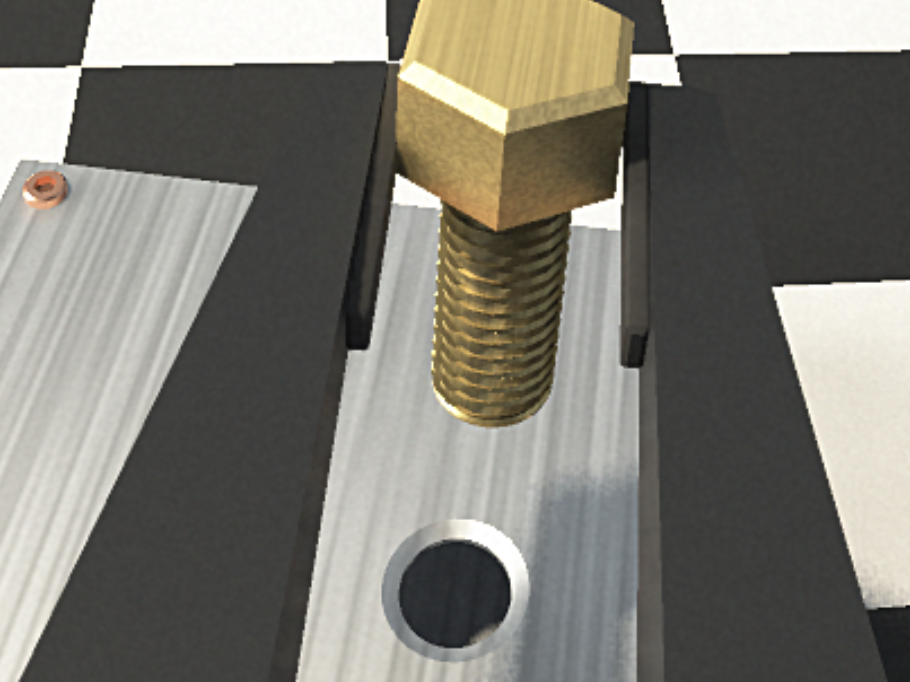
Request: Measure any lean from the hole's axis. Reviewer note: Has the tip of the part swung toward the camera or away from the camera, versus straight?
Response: The tip has swung 6° toward the camera.

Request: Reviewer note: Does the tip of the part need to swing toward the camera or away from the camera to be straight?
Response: The tip needs to swing 6° away from the camera.

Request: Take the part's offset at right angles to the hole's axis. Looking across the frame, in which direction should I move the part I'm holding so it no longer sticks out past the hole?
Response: To the left.

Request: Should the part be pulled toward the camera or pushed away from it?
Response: pulled

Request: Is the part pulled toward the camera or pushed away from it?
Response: pushed

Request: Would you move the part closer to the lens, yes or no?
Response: Yes
